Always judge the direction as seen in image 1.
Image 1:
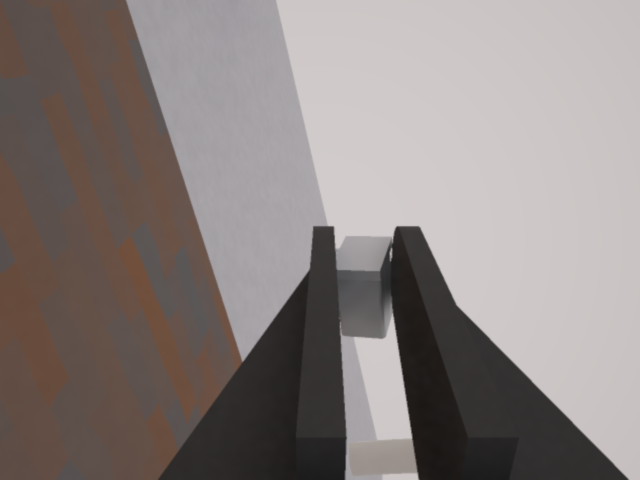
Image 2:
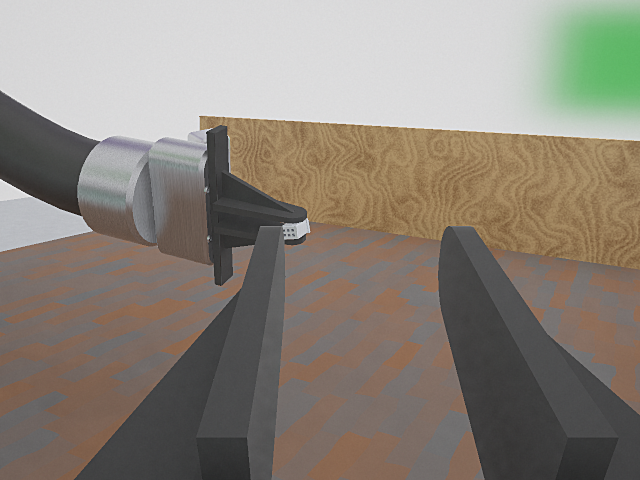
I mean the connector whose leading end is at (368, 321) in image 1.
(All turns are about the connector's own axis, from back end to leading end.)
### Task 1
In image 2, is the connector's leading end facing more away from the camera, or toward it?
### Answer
toward
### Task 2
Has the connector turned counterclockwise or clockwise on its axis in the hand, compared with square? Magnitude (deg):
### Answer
clockwise, 16°
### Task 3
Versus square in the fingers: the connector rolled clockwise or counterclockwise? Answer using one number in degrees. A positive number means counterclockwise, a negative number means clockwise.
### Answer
-16
